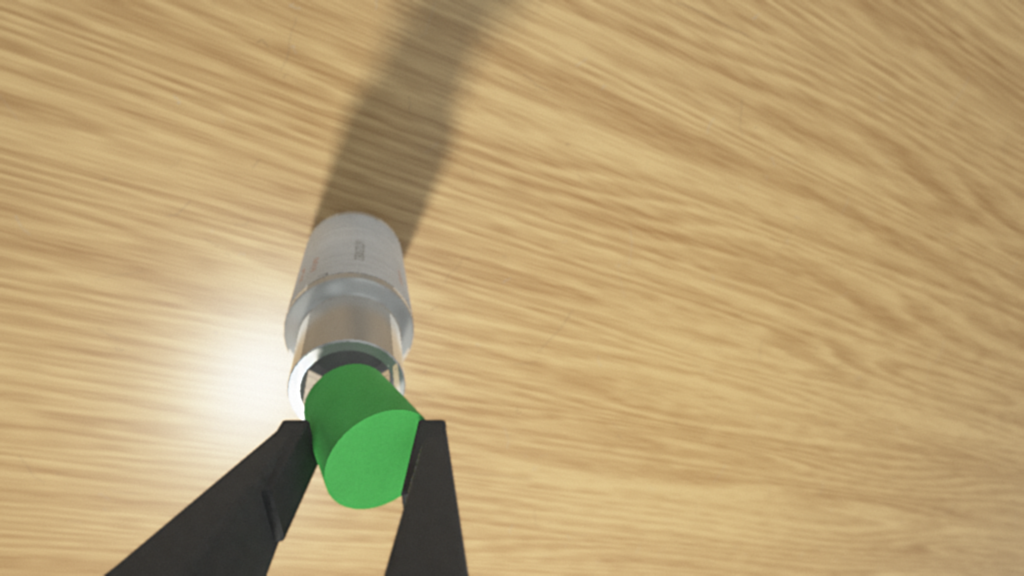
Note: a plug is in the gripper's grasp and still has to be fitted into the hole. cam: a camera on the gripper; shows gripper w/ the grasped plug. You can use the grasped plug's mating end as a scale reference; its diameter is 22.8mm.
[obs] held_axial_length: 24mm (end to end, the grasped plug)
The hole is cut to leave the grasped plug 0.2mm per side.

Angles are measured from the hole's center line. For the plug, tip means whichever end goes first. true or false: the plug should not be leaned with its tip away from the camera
true

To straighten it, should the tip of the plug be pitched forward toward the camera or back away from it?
The tip should be pitched forward toward the camera.

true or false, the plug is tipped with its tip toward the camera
false

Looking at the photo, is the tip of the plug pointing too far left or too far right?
It's pointing too far left.

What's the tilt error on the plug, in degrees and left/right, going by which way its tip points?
18.5° left

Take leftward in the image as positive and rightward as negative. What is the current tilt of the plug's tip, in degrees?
18.5°
